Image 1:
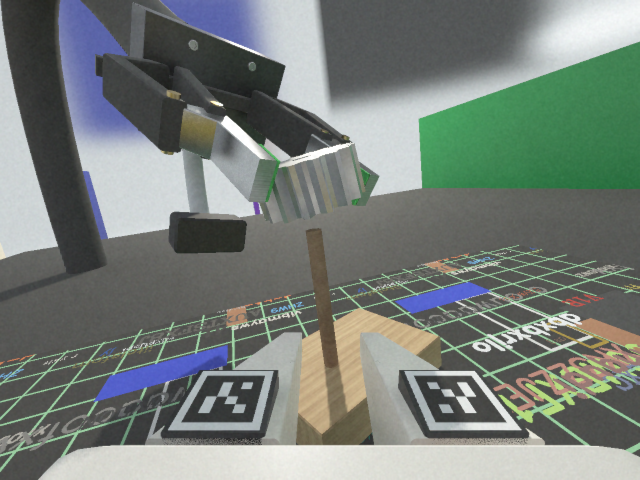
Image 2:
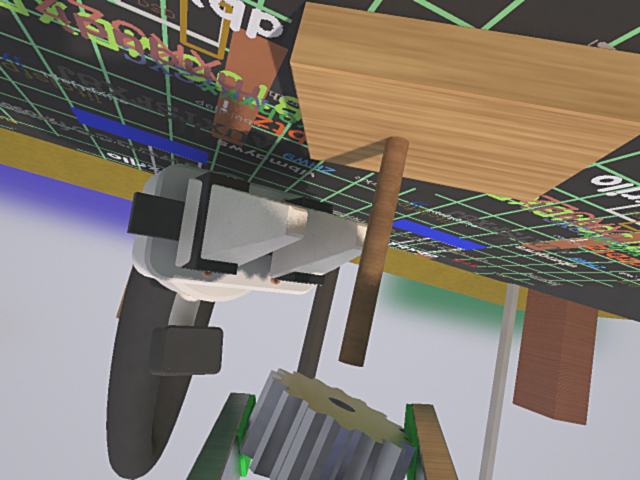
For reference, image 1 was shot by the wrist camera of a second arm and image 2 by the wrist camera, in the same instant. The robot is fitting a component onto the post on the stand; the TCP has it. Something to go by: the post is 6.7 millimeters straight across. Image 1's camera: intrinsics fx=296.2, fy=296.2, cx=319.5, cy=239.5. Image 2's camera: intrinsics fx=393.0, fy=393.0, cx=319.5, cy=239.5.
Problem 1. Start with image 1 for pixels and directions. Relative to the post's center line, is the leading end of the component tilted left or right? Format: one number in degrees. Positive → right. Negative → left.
9
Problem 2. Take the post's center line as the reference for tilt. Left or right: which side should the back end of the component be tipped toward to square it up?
Right
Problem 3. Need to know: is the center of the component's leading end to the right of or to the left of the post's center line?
right
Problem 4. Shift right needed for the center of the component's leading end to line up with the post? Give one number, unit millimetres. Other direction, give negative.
-1.9
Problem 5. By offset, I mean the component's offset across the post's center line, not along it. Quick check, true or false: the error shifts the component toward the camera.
True
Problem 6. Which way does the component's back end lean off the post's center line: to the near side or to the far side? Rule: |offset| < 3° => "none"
near side
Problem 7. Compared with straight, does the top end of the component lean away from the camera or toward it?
toward
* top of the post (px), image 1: (313, 229)
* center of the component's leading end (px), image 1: (314, 203)
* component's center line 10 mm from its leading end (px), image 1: (307, 179)
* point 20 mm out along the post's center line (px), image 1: (307, 181)
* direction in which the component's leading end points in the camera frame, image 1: [0.27, 0.90, 0.33]
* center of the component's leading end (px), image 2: (341, 404)
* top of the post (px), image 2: (350, 363)
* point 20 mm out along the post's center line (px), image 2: (333, 443)
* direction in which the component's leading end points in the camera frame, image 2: [0.41, -0.90, 0.15]
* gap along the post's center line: 11.0 mm
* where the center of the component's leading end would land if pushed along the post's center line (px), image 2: (350, 362)
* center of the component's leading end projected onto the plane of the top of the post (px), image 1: (318, 230)
